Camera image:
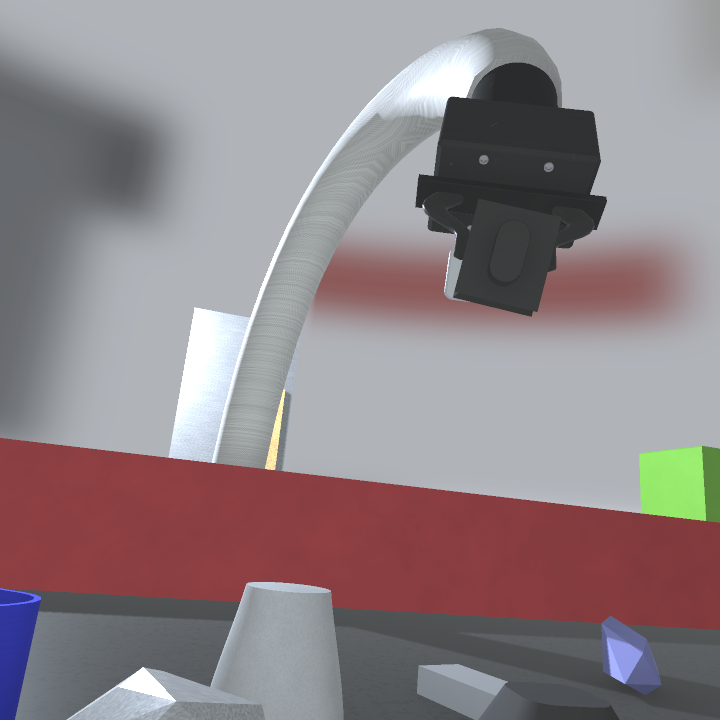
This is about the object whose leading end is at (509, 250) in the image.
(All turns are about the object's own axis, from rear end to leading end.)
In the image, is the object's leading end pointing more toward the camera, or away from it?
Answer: Toward
